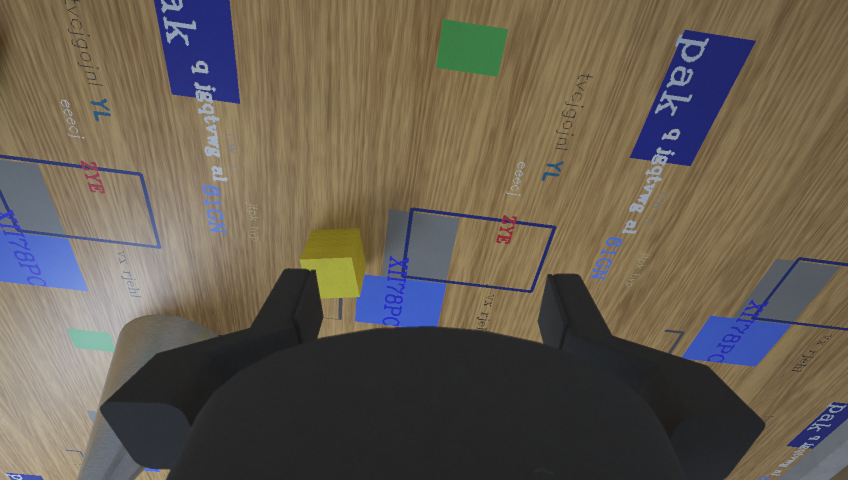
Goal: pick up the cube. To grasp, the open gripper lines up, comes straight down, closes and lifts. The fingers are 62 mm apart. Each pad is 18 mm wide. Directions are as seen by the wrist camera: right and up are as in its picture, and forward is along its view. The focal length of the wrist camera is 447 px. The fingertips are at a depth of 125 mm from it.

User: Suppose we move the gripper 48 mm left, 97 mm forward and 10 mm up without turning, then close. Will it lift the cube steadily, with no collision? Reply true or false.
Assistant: true

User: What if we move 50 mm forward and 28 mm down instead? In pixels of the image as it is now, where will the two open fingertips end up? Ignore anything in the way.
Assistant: (349, 348) and (508, 352)

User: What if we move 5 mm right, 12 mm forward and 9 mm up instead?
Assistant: (345, 258) and (548, 262)
